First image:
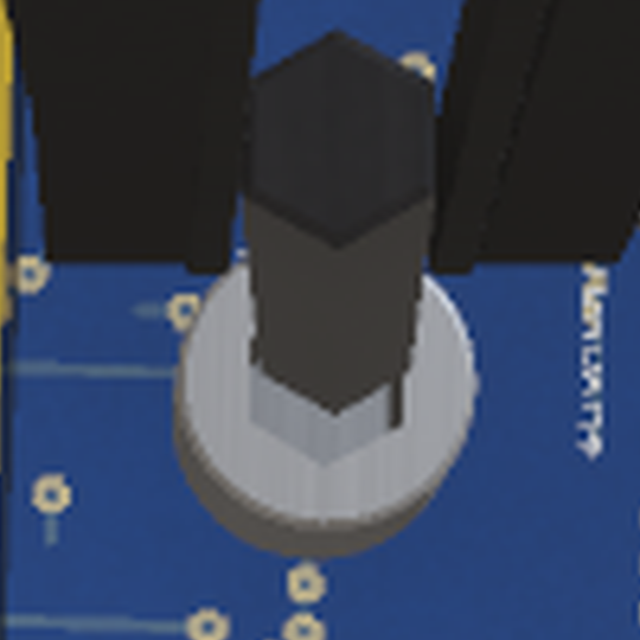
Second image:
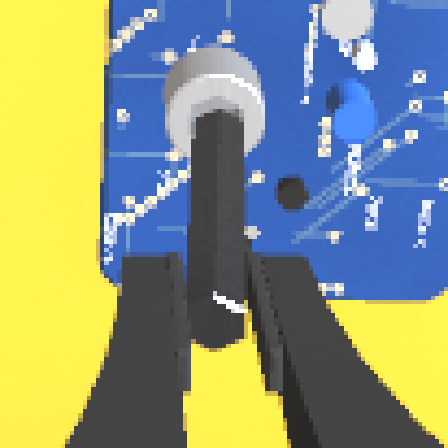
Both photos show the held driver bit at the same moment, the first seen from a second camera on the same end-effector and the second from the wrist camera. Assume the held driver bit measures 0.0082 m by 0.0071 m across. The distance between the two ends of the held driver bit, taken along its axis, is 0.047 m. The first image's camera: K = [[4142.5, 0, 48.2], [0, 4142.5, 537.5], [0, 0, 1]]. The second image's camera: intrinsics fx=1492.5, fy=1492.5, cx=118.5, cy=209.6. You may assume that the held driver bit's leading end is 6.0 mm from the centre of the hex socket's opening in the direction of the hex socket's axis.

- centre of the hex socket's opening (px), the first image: [326, 379]
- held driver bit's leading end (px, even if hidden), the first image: [334, 331]
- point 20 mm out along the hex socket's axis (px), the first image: [354, 297]
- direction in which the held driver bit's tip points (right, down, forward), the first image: [0.07, 0.10, 0.99]
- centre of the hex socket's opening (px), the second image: [215, 121]
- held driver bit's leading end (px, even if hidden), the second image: [218, 131]
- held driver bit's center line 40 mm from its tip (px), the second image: [215, 291]
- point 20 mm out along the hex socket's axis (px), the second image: [223, 185]
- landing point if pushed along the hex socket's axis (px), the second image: [216, 113]
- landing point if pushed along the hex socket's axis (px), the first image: [327, 355]
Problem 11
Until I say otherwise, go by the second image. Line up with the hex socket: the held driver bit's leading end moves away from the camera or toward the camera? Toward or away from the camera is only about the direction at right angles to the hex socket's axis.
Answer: away
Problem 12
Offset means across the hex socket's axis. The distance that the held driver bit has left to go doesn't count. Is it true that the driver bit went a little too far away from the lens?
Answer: No
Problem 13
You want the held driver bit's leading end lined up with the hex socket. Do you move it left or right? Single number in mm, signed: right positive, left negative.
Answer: -0.2
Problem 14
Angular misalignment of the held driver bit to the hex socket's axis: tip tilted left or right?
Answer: right
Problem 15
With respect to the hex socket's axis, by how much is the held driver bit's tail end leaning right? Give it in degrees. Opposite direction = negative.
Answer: -4
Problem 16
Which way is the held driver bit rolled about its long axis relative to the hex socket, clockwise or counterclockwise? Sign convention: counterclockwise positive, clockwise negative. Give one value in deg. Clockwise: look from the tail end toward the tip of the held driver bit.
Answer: +2
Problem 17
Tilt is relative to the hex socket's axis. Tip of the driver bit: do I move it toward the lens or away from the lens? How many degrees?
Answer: Away from the lens, 2°
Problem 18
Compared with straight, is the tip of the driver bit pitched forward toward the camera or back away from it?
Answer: The tip is pitched forward toward the camera.
